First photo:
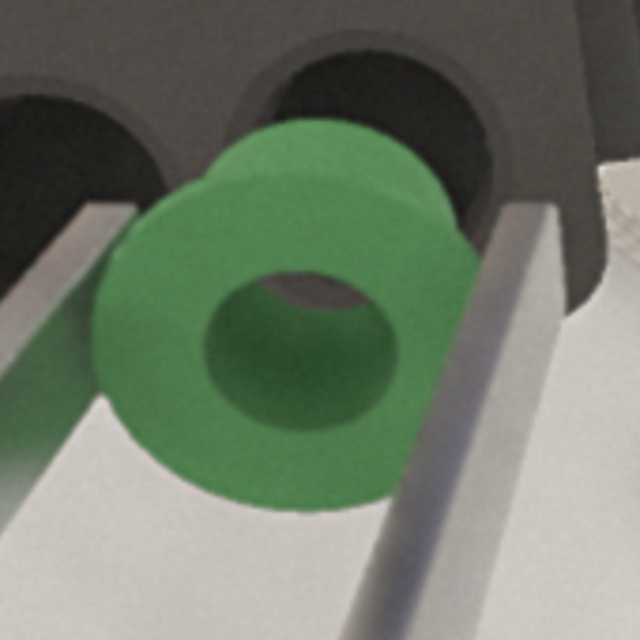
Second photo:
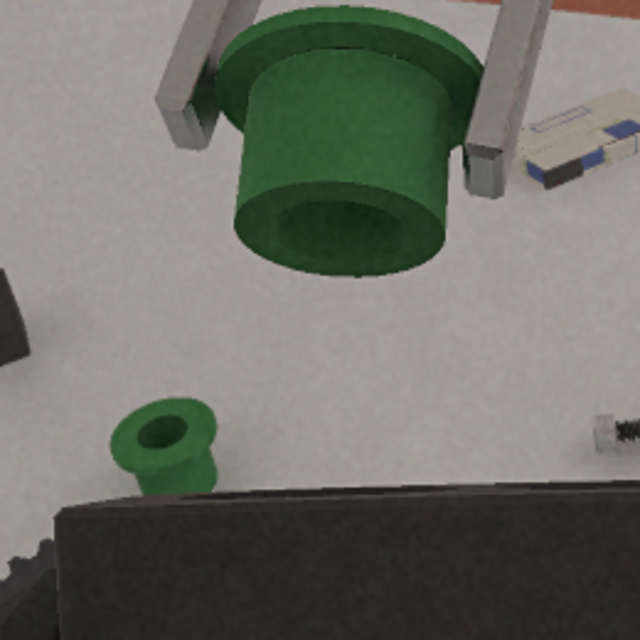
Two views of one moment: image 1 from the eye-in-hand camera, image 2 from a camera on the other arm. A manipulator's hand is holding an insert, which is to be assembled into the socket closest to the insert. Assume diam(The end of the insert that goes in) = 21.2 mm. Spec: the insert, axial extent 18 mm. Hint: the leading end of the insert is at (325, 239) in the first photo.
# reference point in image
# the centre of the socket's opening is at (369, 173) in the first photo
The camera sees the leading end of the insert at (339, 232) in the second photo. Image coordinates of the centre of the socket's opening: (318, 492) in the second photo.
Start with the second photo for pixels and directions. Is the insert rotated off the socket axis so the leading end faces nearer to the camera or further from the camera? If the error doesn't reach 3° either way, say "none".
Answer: nearer
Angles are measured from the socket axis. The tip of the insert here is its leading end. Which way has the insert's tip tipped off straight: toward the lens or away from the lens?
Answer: Toward the lens, by 18°.
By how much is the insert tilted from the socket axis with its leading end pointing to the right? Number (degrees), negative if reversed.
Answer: -6
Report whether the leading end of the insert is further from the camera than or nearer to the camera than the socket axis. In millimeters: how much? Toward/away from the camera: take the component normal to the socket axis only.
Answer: further, 2 mm
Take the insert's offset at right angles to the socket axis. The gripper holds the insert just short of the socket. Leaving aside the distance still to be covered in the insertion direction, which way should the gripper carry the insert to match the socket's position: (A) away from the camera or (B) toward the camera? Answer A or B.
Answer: B
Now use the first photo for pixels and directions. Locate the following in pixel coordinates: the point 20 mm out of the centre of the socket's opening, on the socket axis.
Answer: (358, 201)
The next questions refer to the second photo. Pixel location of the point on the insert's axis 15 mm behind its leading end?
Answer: (350, 107)
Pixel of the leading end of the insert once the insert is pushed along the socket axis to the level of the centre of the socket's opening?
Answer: (346, 490)
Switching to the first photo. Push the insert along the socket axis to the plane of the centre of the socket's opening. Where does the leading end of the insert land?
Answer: (345, 197)
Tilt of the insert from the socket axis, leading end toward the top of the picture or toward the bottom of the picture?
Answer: up
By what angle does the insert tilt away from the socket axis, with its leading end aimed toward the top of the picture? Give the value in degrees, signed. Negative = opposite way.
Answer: 18
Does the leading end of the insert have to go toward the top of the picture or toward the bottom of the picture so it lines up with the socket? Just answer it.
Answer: up
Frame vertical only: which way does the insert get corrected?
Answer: Toward the top
